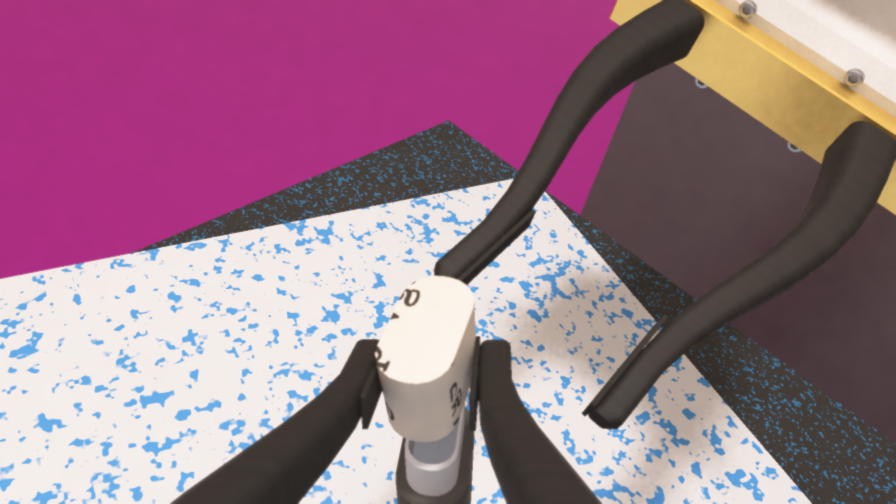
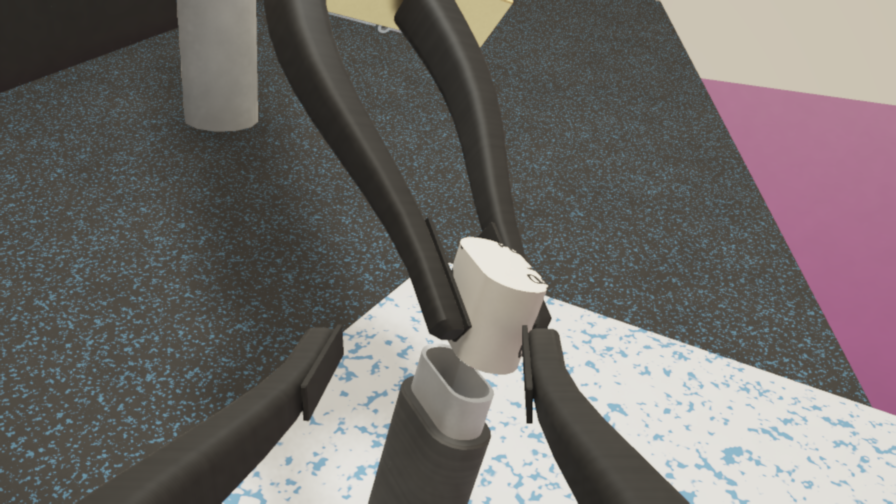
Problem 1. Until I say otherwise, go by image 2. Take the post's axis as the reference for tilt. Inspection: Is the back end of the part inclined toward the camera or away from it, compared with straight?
The back end is inclined 3° away from the camera.
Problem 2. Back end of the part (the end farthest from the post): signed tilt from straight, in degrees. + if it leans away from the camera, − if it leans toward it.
3°
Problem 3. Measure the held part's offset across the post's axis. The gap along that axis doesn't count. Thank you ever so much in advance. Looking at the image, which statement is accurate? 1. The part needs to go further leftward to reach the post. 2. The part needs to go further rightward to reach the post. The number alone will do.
1
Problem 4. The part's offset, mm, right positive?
1.9 mm
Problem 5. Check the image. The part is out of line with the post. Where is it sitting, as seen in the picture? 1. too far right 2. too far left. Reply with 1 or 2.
1
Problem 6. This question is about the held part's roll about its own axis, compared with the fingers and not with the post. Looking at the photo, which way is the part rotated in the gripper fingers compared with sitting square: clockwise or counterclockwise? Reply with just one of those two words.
clockwise
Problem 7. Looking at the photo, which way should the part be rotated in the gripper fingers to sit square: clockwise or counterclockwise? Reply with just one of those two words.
counterclockwise
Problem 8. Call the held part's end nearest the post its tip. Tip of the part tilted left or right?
Left
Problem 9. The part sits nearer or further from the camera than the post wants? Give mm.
Nearer, 1.4 mm.
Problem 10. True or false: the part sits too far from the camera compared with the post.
False
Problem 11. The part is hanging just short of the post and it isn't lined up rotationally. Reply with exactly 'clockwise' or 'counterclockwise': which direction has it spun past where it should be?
clockwise
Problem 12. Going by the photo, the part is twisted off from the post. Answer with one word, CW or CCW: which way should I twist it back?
CCW
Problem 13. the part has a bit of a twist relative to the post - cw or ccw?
cw
